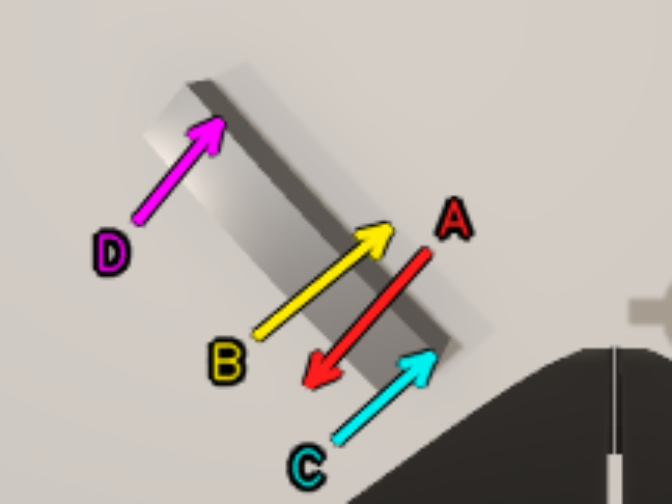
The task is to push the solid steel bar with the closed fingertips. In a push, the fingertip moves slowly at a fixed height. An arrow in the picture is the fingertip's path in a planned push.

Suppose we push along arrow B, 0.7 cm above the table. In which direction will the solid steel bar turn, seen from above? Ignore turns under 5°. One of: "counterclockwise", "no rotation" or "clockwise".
counterclockwise
